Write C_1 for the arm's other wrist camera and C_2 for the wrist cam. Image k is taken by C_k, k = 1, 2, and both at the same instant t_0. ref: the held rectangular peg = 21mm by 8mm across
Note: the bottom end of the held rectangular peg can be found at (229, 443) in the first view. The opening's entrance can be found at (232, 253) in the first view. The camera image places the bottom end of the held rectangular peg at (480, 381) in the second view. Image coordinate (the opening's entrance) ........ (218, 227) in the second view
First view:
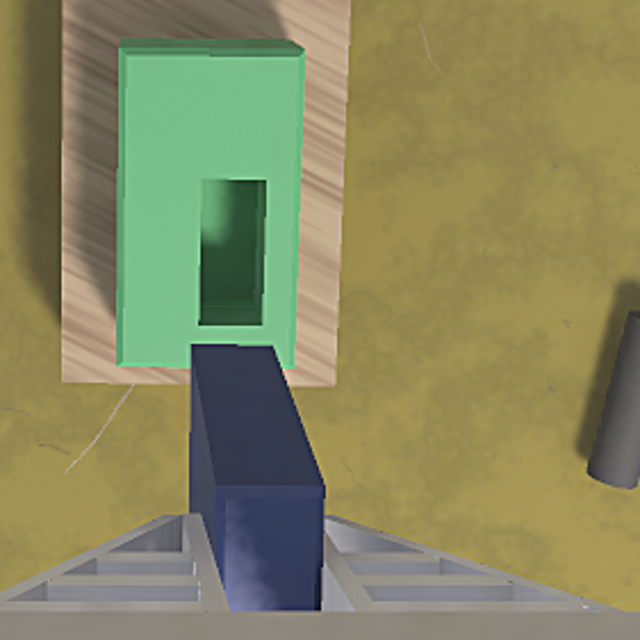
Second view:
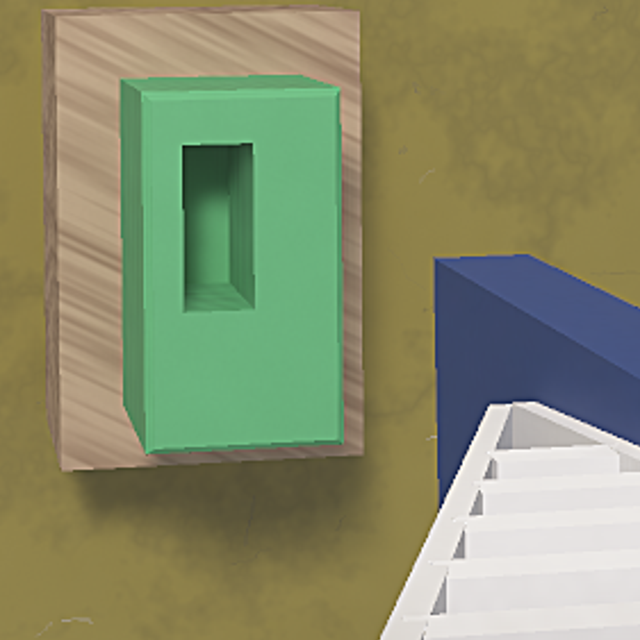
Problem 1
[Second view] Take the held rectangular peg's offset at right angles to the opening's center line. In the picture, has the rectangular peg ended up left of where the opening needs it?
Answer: No
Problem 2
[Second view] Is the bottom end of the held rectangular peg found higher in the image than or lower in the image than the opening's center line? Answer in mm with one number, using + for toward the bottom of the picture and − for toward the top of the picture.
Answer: -2.3
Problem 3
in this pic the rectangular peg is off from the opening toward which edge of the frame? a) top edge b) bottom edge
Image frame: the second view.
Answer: a
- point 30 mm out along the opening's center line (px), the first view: (248, 306)
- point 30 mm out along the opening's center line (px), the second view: (278, 282)
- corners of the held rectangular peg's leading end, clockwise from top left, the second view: (438, 264), (517, 260), (521, 498), (443, 503)
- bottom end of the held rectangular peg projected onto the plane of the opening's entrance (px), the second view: (256, 210)
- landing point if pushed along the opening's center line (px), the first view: (197, 266)
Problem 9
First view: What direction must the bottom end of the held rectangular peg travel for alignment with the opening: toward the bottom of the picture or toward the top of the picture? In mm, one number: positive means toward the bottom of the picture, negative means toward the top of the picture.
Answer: -2.2
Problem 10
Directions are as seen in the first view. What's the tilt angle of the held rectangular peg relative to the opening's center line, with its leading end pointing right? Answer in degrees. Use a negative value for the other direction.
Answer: -1
